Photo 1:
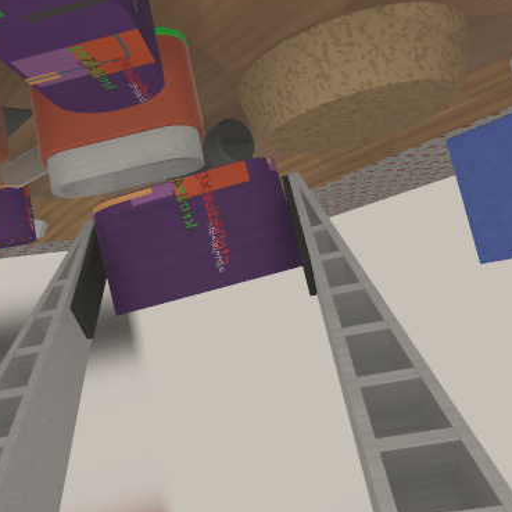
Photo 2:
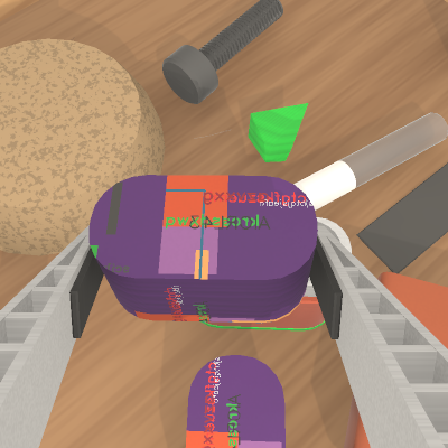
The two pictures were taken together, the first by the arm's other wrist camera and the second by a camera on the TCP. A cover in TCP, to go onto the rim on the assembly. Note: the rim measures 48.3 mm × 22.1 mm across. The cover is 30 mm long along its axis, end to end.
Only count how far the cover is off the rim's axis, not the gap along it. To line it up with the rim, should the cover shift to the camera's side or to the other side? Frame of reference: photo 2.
the other side
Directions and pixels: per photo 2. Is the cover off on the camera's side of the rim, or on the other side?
the camera's side
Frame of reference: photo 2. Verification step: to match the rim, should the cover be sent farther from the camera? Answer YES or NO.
YES
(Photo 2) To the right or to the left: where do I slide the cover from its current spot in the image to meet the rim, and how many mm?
To the right, 16.4 mm
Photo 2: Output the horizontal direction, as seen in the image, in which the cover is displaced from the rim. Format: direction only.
left
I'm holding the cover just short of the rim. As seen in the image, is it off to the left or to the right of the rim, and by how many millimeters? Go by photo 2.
To the left, 16.4 mm
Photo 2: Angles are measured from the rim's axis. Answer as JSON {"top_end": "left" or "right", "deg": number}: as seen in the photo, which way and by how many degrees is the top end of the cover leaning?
{"top_end": "left", "deg": 4}
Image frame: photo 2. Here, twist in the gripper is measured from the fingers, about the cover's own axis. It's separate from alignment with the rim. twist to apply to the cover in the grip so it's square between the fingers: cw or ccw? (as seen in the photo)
ccw
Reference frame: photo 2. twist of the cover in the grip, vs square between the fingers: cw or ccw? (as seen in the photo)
cw
